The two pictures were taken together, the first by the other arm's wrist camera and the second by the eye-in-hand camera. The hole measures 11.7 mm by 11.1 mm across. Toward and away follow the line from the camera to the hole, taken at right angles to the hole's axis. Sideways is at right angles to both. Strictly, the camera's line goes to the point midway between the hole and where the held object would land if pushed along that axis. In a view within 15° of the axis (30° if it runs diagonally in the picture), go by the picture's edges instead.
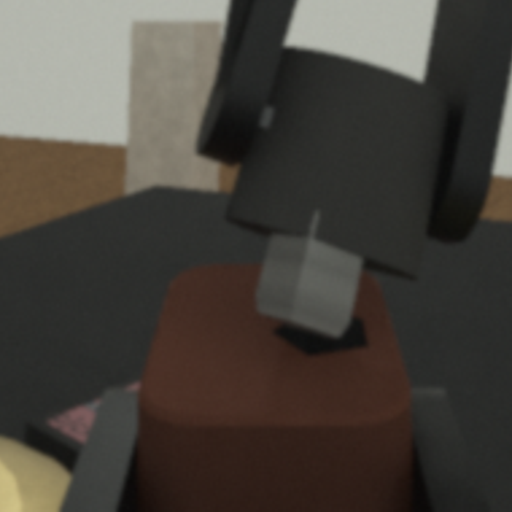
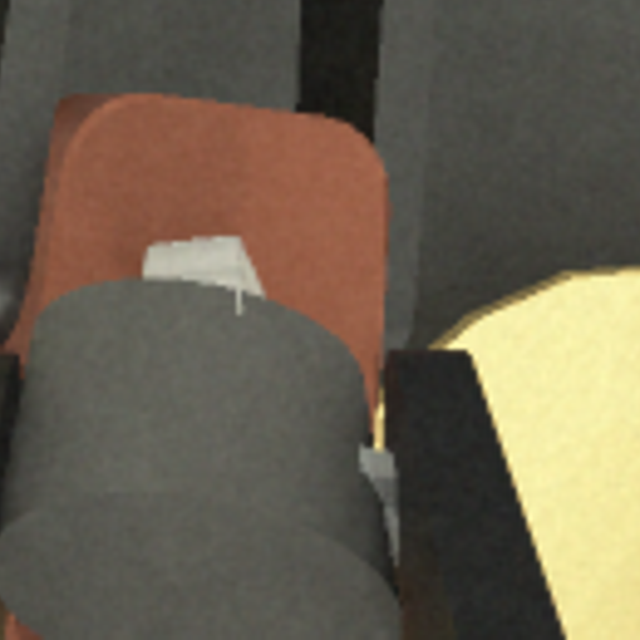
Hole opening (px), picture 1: (323, 331)
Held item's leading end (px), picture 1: (301, 326)
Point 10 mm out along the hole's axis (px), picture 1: (322, 244)
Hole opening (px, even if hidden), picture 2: (147, 350)
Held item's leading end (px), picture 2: (199, 292)
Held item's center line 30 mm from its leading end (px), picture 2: (196, 593)
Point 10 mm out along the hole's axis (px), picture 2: (193, 371)
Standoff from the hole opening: 2.6 mm
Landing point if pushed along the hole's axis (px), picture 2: (188, 288)
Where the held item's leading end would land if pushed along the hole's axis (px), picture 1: (301, 350)
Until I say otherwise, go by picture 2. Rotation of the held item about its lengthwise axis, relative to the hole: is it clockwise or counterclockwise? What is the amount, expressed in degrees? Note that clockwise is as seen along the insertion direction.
0°
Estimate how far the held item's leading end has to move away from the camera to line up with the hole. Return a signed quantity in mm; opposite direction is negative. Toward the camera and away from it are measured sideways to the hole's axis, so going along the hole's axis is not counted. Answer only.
-1.7
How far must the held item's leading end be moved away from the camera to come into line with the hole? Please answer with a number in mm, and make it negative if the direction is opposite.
-1.7
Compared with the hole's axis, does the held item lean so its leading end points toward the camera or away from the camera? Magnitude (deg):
Away, 11°
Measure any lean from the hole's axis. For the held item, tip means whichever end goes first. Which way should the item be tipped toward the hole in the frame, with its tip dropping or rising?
dropping
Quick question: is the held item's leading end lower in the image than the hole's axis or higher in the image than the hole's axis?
Higher
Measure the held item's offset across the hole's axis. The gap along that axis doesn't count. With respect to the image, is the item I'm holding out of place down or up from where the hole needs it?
up
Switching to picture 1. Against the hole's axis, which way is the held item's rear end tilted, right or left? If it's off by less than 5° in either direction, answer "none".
Right
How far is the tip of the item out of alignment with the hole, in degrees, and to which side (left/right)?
15 degrees, left
